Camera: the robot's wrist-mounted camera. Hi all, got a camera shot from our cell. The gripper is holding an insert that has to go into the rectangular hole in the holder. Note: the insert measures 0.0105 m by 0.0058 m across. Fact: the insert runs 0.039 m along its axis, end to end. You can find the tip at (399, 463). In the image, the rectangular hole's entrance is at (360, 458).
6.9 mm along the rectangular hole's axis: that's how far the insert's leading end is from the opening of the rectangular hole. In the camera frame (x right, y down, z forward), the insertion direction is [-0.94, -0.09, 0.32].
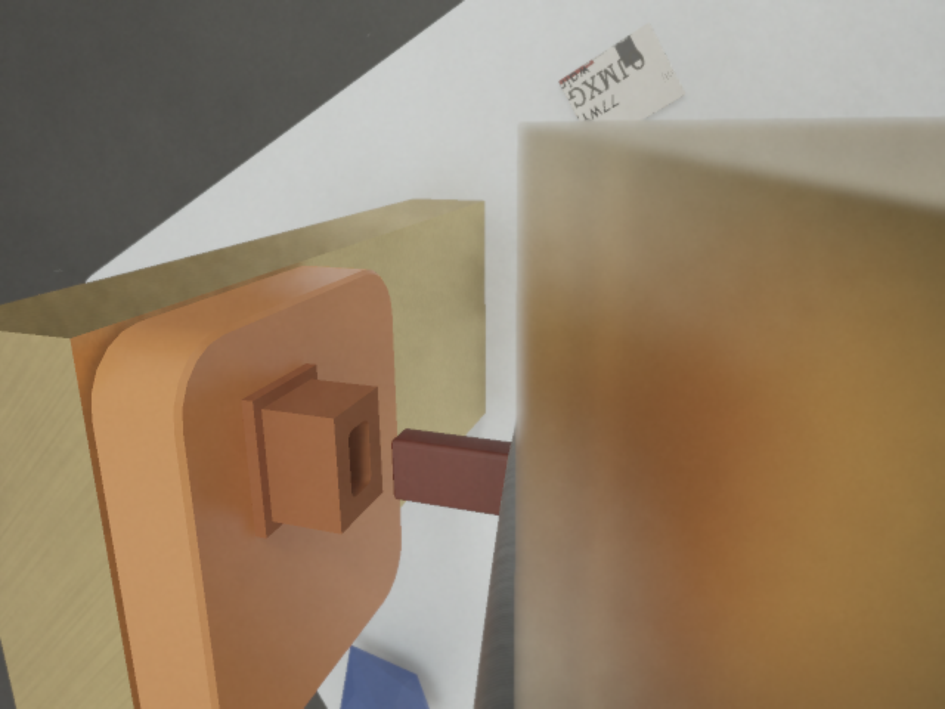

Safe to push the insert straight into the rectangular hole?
Yes. It's lined up and straight, so push it straight in.
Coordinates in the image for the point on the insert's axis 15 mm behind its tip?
(488, 476)
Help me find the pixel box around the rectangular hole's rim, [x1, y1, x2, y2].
[347, 417, 371, 500]
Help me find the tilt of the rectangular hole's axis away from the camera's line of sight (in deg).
64°
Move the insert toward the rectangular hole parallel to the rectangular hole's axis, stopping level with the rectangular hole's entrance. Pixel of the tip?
(360, 457)
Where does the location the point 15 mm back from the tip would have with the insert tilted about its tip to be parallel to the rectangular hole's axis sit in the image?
(488, 476)
